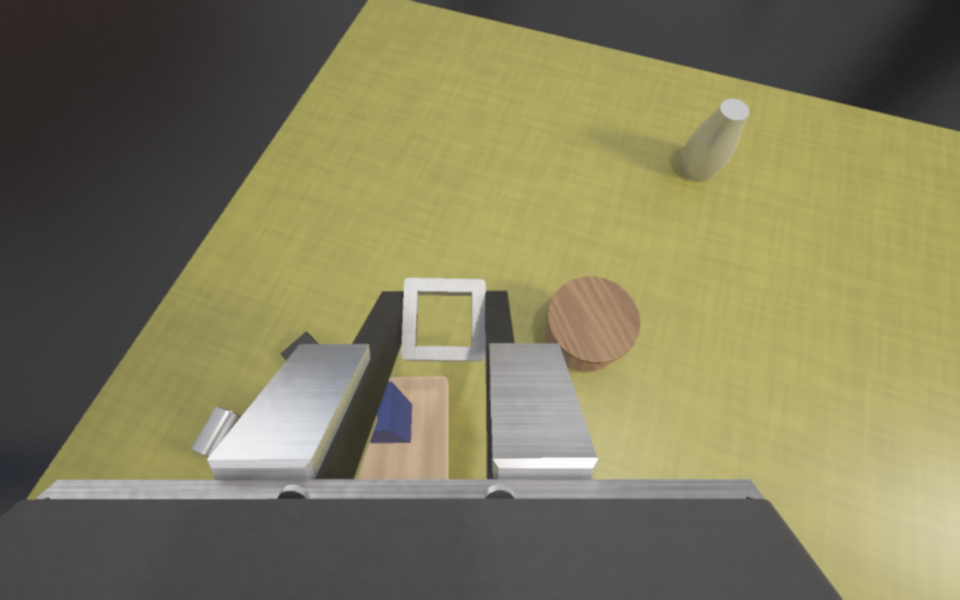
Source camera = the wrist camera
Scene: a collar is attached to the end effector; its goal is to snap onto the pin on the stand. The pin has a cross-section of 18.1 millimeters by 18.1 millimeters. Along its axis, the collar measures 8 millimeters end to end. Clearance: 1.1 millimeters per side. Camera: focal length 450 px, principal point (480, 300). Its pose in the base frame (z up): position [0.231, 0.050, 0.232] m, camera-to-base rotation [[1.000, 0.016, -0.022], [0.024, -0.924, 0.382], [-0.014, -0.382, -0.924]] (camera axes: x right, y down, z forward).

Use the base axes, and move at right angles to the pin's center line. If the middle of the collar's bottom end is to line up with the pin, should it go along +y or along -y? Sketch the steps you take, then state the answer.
Move right ≈ -29.2 mm, along [1.00, 0.02, 0.00]
Move down in the image ≈ 29.7 mm, along [0.02, -1.00, 0.00]
y: -29.2 × 0.02 + 29.7 × -1.0 = -30.3 mm
Answer: -y

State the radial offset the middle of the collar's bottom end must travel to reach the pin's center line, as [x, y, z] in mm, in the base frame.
[-28.5, -30.4, 0.0]

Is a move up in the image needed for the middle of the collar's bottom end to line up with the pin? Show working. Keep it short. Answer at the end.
Leading end at (444, 322), pin at (366, 405)
Gap along the axis ≈ 9.5 mm
Pushed straight on, it lands at (446, 330)
Its miss has a component of 75.6 px up in the image
Scale that way ≈ 2.55 px/mm
Offset = 75.6 / 2.55 = 29.6 mm
Answer: no

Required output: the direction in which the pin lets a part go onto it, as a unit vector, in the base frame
[0.00, 0.00, -1.00]

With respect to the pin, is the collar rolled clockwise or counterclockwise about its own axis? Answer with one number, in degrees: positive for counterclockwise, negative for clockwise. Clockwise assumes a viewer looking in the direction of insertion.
-1

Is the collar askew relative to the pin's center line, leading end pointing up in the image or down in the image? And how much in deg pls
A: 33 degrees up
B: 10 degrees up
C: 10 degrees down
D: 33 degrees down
B

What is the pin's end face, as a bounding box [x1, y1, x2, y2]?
[339, 381, 391, 431]

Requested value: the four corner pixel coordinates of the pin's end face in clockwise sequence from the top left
(344, 382), (391, 381), (389, 430), (339, 431)

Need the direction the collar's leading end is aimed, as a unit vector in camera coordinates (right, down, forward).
[-0.07, 0.21, 0.98]

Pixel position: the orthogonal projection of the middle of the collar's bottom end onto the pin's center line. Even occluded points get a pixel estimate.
(359, 401)

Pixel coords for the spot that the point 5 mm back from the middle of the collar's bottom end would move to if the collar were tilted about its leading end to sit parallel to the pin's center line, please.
(443, 317)
